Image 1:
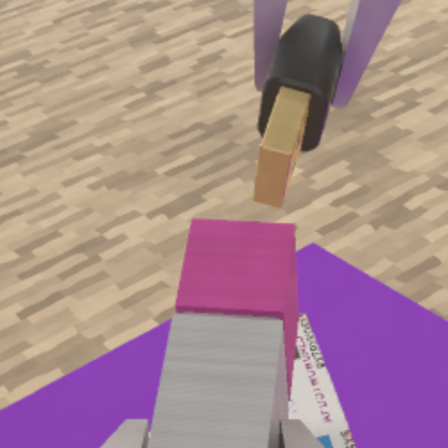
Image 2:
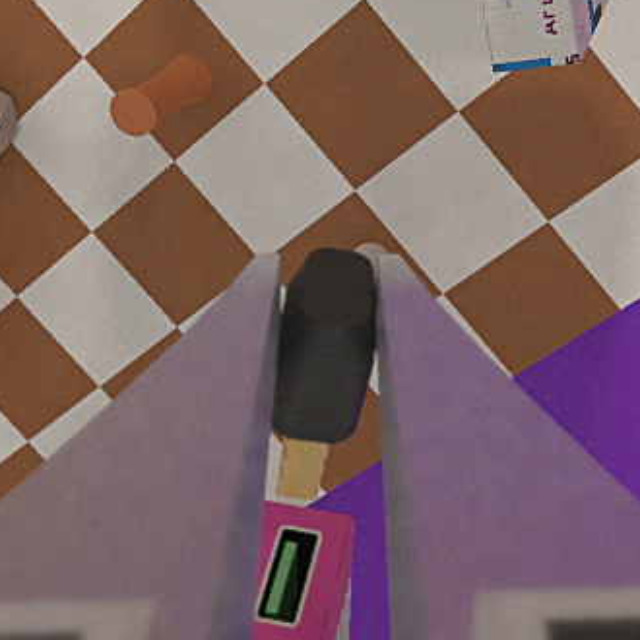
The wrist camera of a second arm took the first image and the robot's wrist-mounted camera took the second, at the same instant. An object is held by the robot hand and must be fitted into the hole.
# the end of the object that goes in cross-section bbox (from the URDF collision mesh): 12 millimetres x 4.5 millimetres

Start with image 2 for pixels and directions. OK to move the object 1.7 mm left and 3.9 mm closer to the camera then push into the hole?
No. Swing the object's tail end 7.5° left and 2.2° farther from the camera, pivoting on its leading end. Twist it 9.4° clockwise, as seen from its tail end. Then make that move, and guide it straight in.

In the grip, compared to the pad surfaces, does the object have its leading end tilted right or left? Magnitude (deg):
7.8° left

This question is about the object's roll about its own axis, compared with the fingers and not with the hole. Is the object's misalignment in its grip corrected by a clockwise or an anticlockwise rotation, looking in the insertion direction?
Anticlockwise

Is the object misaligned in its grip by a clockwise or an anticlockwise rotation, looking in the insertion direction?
Clockwise

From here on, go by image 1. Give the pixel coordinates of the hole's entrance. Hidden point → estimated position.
(249, 269)

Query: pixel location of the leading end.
(271, 179)

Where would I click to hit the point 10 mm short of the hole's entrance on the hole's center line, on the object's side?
(258, 209)

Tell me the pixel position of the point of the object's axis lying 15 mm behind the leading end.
(295, 104)

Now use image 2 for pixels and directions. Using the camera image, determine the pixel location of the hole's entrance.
(288, 574)

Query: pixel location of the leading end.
(300, 453)

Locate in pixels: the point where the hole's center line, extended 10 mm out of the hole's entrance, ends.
(287, 529)

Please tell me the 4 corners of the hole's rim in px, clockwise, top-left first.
(282, 528), (319, 534), (294, 624), (255, 617)

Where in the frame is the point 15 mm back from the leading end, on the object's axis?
(318, 373)

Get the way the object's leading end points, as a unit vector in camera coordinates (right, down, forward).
[-0.21, 0.73, 0.65]

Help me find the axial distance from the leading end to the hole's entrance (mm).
19.2

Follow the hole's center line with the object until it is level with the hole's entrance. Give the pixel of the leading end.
(301, 545)

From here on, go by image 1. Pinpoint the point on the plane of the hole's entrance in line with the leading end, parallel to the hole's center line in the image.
(255, 289)
